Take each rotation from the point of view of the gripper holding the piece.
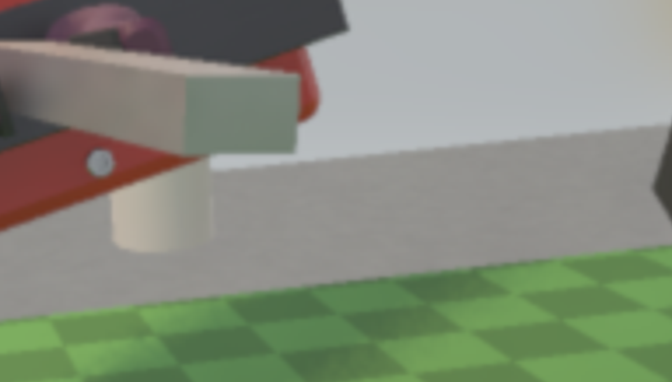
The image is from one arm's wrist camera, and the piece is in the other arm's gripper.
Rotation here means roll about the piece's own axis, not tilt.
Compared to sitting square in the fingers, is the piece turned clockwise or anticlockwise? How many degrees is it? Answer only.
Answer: anticlockwise, 19 degrees
